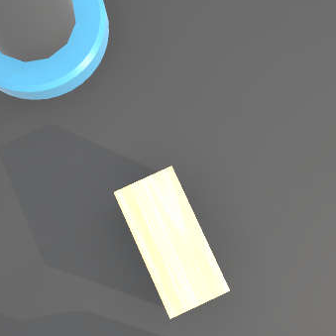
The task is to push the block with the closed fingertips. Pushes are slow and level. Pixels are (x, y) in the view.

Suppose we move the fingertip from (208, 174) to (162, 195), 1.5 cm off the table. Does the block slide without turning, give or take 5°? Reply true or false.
false
